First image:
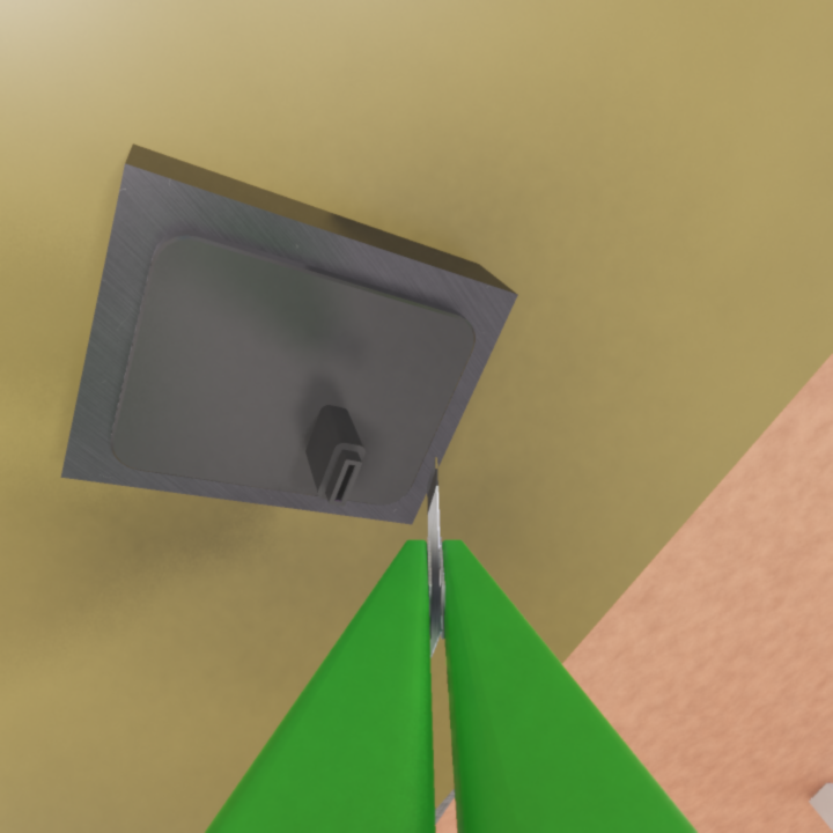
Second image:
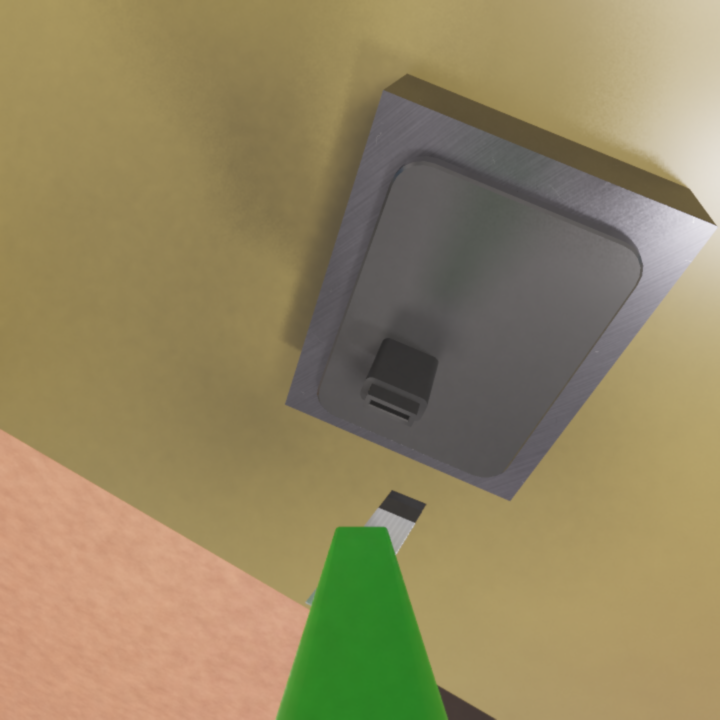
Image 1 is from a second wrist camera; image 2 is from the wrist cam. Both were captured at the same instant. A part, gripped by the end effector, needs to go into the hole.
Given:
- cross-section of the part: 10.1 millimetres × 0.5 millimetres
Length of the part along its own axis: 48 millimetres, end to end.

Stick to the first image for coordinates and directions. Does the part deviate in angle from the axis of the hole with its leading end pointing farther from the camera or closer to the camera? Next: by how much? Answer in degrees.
2° closer
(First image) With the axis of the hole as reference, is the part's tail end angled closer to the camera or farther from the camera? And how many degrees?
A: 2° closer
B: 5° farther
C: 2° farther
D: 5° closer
C
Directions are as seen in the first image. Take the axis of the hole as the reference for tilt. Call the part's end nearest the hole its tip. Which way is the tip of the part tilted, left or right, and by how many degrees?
Right, 19 degrees
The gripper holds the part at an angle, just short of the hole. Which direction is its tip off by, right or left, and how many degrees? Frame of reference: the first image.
Right, 19 degrees
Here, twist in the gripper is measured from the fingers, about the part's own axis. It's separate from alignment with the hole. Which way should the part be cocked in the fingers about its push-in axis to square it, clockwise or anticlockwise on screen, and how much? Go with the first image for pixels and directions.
anticlockwise, 12°
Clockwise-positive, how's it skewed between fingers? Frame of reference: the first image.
+12°
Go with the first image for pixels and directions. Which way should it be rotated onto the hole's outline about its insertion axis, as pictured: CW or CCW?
CW
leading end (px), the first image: (432, 471)
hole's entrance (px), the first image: (345, 483)
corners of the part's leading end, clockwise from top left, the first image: (435, 457), (437, 457), (428, 486), (427, 485)
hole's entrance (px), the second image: (389, 410)
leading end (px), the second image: (409, 497)
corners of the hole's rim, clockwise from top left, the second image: (370, 400), (409, 416), (407, 421), (369, 404)
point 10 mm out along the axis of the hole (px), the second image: (380, 434)
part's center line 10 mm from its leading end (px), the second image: (396, 515)
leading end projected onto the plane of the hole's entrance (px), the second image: (415, 470)
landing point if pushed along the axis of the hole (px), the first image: (419, 449)
